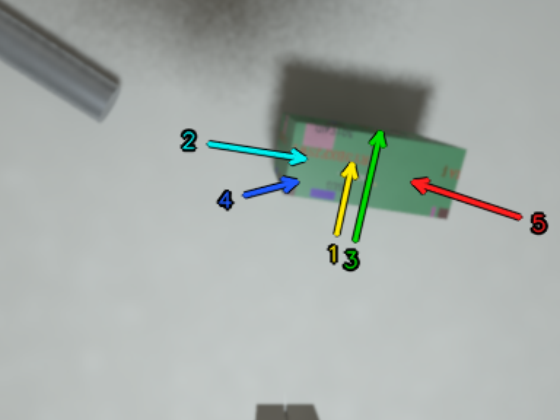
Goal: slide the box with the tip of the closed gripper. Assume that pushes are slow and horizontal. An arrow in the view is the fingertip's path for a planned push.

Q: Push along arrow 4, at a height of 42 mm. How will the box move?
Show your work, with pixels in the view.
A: The push goes from [245, 195] to [295, 181].
In the view, it goes mostly right.
The center of mass is at [357, 160]. Projected to the push's height, it's at [360, 163].
The push's line passes through the center of mass.
Pushing right, through the center of mass, slides it with almost no turn.
Answer: It slides along with almost no turn.
